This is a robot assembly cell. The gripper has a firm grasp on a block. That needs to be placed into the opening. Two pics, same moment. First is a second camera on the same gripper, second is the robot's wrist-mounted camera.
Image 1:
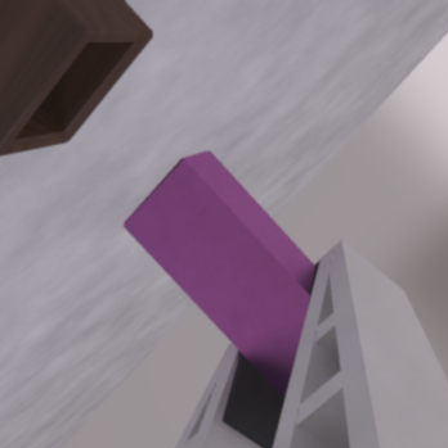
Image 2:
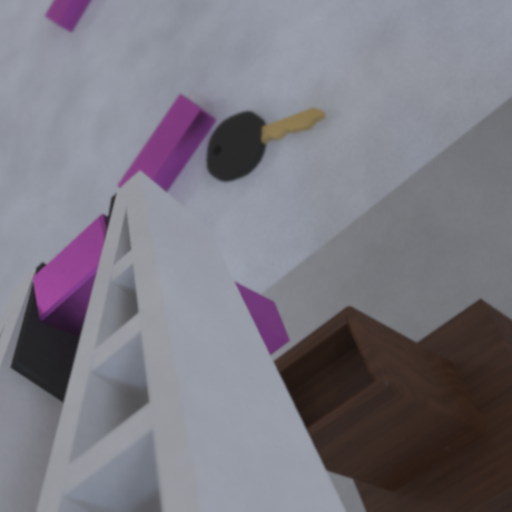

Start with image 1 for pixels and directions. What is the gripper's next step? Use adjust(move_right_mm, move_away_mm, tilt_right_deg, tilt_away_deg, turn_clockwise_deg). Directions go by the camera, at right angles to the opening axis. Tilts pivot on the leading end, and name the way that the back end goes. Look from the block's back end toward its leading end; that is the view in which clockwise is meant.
adjust(-0.4, -1.0, 0, 0, 0)
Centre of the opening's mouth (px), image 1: x=76, y=94
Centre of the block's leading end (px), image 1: x=164, y=186
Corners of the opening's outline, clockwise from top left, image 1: x=87, y=46, x=138, y=45, x=67, y=134, x=12, y=145
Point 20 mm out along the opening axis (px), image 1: x=167, y=192
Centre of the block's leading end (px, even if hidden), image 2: x=250, y=347
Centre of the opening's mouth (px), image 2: x=314, y=380
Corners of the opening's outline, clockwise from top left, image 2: x=264, y=380, x=344, y=321, x=370, y=379, x=285, y=438
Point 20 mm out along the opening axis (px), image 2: x=246, y=351
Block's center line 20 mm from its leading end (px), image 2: x=170, y=311
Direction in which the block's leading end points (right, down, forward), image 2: [0.66, 0.36, 0.66]
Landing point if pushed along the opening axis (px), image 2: x=313, y=375
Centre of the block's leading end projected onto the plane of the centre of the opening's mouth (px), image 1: x=80, y=94
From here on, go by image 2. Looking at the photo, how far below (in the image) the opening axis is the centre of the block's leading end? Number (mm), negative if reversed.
-0.8
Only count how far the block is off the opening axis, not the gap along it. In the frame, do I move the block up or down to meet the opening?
down
